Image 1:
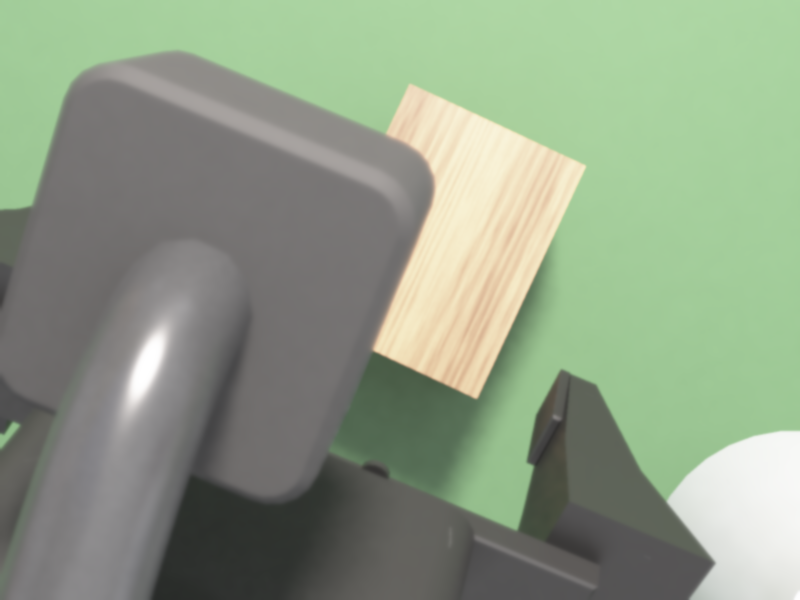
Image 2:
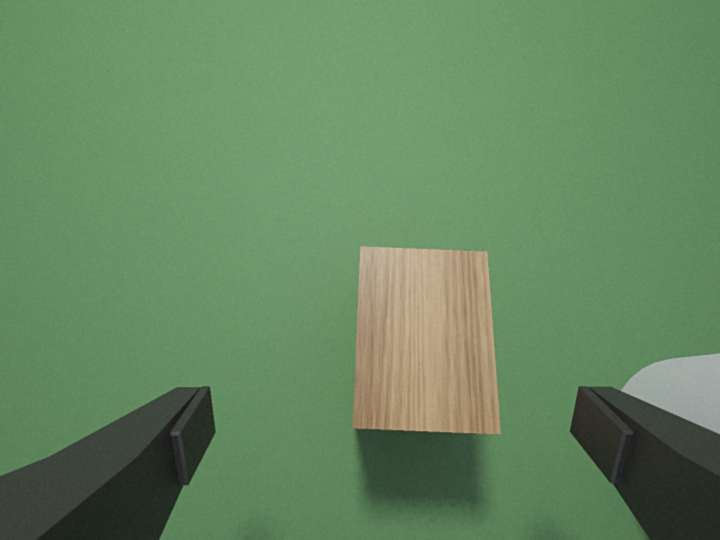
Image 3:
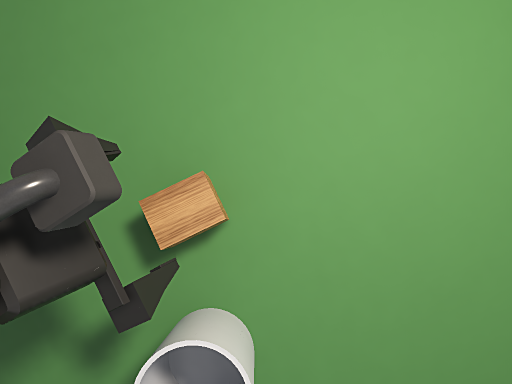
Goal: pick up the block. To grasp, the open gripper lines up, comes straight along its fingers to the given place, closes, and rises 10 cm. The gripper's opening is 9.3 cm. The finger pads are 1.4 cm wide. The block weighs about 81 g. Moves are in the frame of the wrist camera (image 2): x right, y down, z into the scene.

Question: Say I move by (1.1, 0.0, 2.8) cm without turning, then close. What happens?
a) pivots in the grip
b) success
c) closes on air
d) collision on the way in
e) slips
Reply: b

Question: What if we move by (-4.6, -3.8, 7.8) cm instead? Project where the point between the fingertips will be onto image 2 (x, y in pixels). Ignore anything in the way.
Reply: (280, 266)

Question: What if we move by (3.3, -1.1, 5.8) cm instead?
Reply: (461, 330)
